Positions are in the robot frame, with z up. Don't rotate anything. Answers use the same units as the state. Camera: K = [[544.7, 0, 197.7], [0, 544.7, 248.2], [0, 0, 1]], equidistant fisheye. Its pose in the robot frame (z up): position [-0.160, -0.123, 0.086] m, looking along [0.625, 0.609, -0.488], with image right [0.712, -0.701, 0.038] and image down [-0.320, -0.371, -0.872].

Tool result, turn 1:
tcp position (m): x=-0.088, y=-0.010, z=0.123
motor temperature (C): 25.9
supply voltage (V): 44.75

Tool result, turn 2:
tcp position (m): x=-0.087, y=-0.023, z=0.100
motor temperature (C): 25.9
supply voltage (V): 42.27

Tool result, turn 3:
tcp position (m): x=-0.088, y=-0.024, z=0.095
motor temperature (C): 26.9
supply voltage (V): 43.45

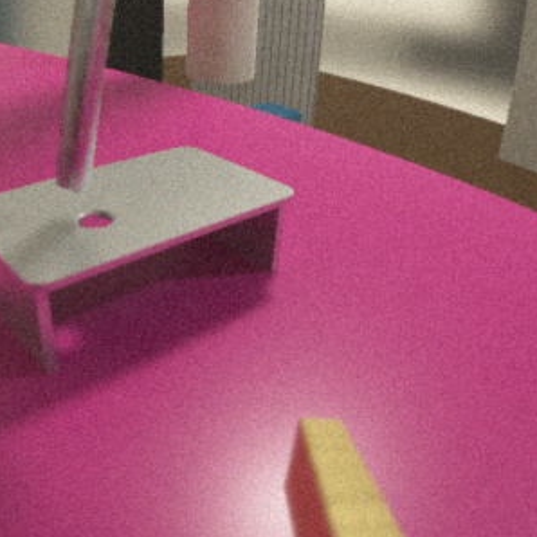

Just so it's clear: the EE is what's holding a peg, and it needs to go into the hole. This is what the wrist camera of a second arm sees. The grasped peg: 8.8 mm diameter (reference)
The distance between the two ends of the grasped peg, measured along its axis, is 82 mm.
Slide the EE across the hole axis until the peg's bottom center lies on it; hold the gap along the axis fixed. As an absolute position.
x=-0.085, y=-0.029, z=0.095

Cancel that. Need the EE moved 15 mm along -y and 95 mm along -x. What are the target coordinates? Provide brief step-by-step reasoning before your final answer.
Now at x=-0.088, y=-0.024, z=0.095
Move by x=-0.095, y=-0.015, z=0.000
x: -0.088 - 0.095 = -0.183
y: -0.024 - 0.015 = -0.039
z: 0.095 + 0.000 = 0.095
Answer: x=-0.183, y=-0.039, z=0.095
